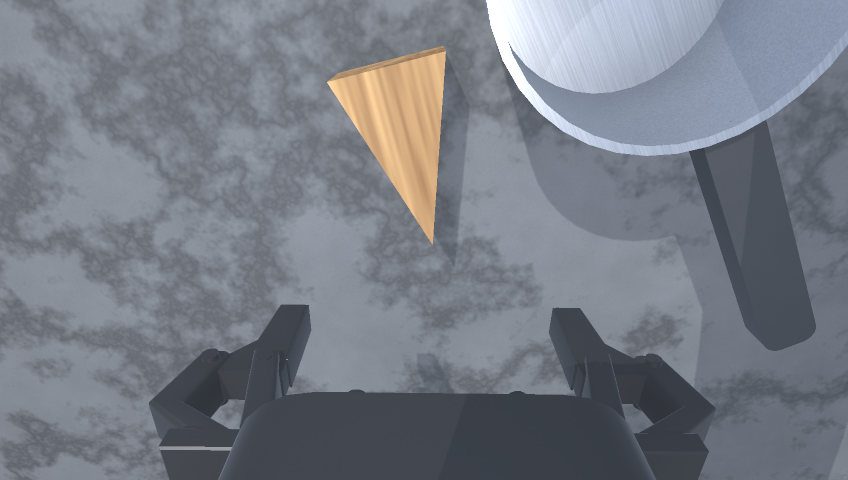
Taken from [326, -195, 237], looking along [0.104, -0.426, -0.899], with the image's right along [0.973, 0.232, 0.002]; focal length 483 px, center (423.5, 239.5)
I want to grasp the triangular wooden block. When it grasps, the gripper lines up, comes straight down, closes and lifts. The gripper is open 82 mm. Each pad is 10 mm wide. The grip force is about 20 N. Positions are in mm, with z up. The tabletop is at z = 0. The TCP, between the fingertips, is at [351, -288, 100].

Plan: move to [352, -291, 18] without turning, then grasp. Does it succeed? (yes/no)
yes

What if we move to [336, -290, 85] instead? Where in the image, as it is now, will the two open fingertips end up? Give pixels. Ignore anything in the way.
[276, 291] and [499, 293]

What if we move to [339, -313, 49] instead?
[299, 291] and [479, 293]

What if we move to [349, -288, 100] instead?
[304, 316] and [545, 319]

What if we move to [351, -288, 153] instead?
[265, 443] and [601, 446]
